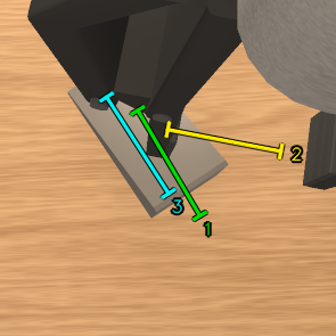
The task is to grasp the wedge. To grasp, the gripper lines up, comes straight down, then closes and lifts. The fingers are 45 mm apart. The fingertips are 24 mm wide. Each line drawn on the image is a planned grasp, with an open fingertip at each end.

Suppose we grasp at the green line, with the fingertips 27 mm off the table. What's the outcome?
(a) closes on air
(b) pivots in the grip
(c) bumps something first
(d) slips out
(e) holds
a
